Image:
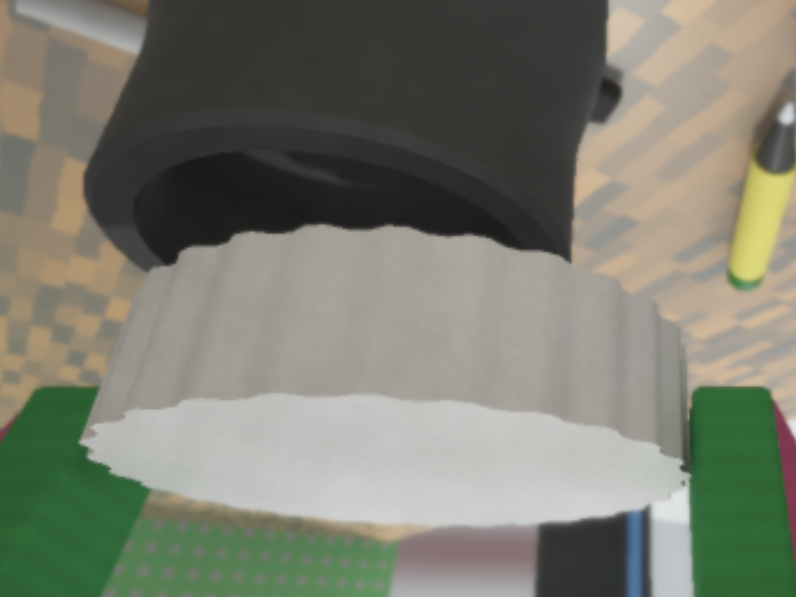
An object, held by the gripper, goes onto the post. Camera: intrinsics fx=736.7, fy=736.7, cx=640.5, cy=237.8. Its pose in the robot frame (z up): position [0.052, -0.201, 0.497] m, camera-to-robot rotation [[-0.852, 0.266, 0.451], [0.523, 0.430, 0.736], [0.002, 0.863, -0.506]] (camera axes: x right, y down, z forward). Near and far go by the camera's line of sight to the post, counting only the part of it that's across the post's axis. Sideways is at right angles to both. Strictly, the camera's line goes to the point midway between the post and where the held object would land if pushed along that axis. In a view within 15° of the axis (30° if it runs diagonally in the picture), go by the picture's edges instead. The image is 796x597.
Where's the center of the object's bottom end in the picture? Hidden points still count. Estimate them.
(431, 356)
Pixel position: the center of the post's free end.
(346, 261)
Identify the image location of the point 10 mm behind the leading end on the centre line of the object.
(416, 456)
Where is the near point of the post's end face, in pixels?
(354, 136)
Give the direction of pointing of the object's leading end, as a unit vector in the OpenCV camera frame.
[0.00, -0.87, 0.50]
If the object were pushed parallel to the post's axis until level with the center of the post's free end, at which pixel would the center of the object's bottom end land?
(442, 279)
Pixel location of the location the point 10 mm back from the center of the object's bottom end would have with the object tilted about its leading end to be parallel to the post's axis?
(416, 456)
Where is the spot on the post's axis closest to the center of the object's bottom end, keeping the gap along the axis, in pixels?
(328, 340)
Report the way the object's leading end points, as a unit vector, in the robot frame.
[0.00, -0.01, -1.00]
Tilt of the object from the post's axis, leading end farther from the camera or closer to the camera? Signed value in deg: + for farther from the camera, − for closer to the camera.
-0.3
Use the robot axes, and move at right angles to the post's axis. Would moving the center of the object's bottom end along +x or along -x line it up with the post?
+x
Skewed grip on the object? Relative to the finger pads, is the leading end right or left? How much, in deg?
Left, 0.3 degrees
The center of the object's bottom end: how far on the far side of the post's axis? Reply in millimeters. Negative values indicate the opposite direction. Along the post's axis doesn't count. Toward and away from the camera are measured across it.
0.6
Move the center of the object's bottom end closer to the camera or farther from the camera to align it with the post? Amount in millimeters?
Closer, 0.6 mm
